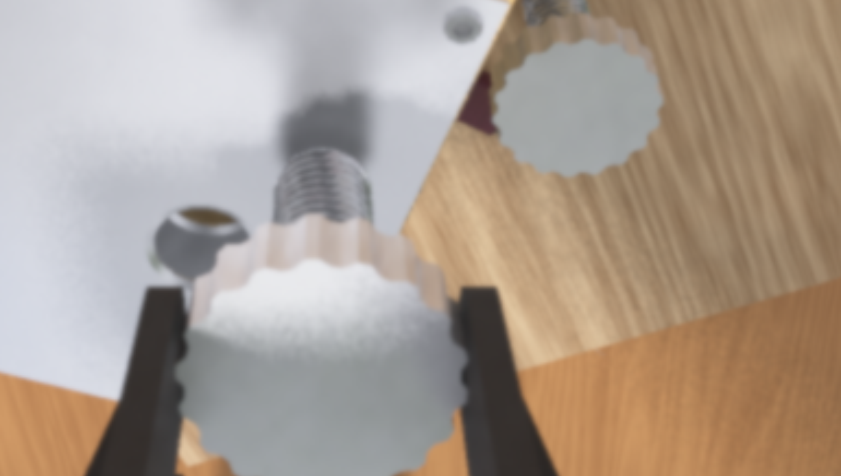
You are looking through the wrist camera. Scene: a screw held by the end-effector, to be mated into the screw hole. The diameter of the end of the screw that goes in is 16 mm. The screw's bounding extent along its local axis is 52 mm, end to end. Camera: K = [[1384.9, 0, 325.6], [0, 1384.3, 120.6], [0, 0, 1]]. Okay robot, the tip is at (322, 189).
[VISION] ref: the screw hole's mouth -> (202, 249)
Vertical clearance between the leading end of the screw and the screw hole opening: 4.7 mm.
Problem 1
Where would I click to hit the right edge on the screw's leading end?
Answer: (366, 193)
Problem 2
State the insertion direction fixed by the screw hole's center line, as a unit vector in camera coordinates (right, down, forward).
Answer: [0.02, -0.58, 0.81]
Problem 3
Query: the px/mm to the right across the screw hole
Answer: 5.8
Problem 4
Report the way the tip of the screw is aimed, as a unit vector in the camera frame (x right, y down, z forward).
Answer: [0.00, -0.45, 0.89]
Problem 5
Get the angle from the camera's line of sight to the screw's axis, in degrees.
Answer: 30
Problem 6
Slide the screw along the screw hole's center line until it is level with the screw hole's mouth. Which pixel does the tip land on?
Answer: (323, 171)
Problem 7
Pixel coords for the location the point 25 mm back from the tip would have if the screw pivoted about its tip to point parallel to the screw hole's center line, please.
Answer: (318, 293)
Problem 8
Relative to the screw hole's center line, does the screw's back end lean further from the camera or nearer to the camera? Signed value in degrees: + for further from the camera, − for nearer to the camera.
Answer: -9
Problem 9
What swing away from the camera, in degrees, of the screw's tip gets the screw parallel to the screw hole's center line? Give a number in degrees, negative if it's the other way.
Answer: -9
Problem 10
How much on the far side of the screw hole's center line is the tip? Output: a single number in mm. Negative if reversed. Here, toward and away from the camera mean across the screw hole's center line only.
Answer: -19.6
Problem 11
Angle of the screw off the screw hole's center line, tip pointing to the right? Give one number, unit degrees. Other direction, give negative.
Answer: 0
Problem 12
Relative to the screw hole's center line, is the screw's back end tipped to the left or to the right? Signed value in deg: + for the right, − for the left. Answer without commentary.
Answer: 0
